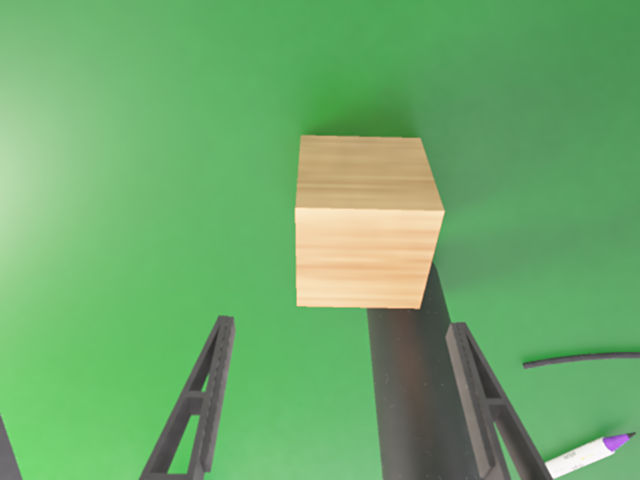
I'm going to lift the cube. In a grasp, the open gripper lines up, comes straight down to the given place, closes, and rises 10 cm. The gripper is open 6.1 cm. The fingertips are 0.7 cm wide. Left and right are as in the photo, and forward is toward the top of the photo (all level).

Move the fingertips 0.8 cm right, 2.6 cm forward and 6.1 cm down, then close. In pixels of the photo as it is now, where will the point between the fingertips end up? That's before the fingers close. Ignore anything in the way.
(362, 138)

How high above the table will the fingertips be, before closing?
1.1 cm

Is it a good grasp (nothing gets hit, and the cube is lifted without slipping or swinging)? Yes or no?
No

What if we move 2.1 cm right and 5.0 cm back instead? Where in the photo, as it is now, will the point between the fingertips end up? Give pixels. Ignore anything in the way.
(397, 413)

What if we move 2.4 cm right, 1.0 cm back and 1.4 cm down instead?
(414, 311)

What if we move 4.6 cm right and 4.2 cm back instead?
(470, 402)

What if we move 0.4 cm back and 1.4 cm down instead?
(340, 298)

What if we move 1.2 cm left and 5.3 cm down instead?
(304, 213)

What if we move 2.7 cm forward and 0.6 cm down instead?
(344, 241)

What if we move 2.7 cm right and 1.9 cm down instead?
(423, 277)
